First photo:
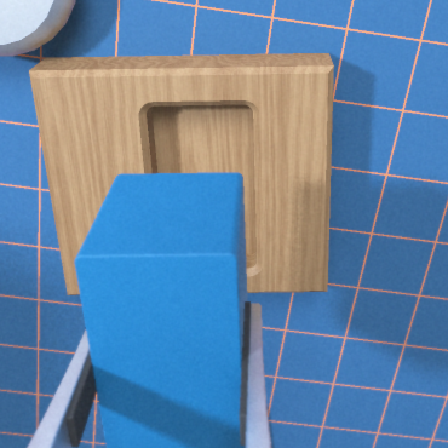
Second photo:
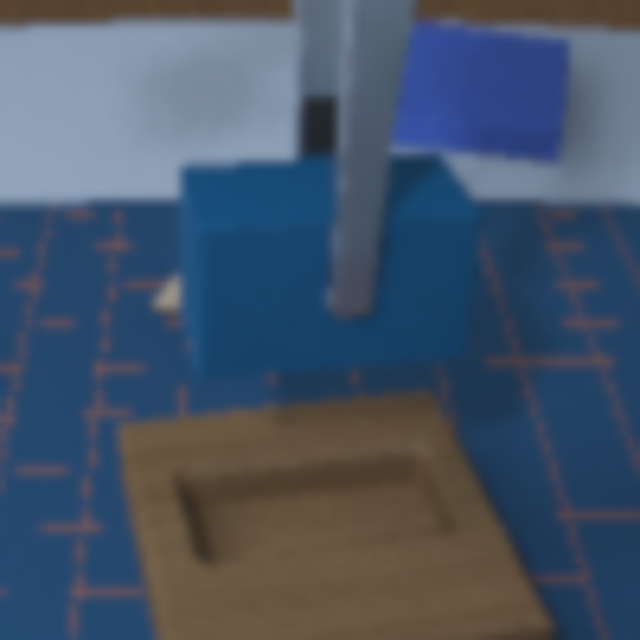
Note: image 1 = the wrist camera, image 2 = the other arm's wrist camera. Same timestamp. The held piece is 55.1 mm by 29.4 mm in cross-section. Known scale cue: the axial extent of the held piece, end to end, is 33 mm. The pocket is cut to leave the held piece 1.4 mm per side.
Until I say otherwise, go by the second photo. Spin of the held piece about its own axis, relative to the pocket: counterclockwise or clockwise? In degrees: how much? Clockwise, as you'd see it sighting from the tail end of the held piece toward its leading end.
0°
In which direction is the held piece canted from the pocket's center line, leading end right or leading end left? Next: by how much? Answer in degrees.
Left, 1°
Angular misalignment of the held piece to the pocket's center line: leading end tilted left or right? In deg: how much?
Left, 1°
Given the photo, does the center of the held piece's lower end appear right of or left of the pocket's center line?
Left
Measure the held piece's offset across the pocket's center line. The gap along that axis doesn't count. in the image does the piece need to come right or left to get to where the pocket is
right
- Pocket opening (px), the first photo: (204, 194)
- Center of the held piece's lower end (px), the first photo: (187, 272)
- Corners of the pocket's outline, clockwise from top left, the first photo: (144, 108), (252, 106), (257, 271), (160, 272)
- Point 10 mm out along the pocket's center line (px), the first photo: (200, 209)
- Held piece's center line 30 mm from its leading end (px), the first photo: (169, 361)
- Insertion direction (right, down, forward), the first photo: [0.00, -0.39, 0.92]
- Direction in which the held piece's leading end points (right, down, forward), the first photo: [0.00, -0.41, 0.91]
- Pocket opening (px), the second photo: (318, 499)
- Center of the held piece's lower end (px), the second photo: (319, 331)
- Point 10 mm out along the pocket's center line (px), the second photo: (319, 463)
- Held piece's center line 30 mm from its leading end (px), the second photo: (327, 201)
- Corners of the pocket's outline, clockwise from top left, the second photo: (180, 472), (422, 444), (462, 527), (203, 561)
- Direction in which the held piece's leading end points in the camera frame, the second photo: [-0.08, 0.75, 0.66]
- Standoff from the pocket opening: 44 mm
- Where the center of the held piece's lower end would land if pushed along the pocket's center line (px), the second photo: (313, 500)
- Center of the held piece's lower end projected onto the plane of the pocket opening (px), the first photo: (203, 191)
